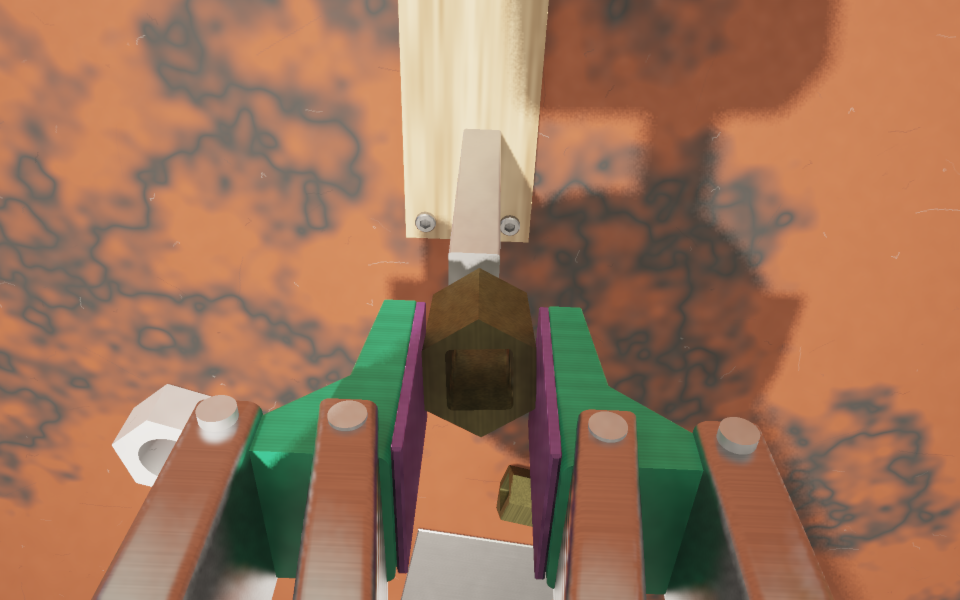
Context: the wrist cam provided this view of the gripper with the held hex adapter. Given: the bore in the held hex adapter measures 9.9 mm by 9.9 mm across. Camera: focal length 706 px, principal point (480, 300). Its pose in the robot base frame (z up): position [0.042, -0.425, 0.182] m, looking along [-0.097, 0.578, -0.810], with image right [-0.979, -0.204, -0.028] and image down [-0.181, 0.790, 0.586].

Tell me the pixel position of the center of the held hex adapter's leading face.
(480, 318)
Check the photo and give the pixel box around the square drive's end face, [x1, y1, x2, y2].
[448, 252, 500, 296]
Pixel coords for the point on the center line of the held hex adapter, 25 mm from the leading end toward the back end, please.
(479, 379)
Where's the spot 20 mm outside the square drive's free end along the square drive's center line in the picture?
(469, 342)
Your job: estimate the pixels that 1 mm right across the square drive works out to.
5.4
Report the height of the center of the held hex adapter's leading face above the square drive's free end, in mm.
8.4 mm
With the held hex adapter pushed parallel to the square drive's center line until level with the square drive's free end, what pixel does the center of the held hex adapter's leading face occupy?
(481, 291)
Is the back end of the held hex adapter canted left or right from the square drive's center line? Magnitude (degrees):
Right, 0.5°
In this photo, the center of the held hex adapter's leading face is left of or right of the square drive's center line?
Right
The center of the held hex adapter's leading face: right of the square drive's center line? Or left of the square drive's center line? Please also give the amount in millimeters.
Right, 1.7 mm
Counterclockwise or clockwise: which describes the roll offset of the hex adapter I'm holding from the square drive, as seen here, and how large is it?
Counterclockwise, 3.3°.
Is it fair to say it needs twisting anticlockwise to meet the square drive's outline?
No
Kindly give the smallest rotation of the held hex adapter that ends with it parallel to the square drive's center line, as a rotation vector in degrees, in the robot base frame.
[-16, -2, 0]
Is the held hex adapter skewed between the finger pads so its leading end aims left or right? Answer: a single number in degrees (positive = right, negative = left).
-0.7
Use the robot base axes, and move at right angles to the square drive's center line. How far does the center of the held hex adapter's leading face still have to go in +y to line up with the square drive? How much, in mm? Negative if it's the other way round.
-3.4
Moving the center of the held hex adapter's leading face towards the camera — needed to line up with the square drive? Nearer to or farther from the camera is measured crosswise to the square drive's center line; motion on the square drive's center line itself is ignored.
Yes
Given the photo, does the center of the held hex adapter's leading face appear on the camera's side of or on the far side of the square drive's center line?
Far side
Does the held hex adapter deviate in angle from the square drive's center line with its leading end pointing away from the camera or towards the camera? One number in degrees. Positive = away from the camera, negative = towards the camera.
16.1
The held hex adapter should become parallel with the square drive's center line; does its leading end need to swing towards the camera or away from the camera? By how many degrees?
Towards, 16.1°
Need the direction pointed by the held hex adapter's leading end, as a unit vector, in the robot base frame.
[-0.04, 0.28, -0.96]
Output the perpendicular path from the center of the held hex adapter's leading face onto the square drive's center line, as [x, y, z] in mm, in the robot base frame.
[2.2, -3.4, 0.0]
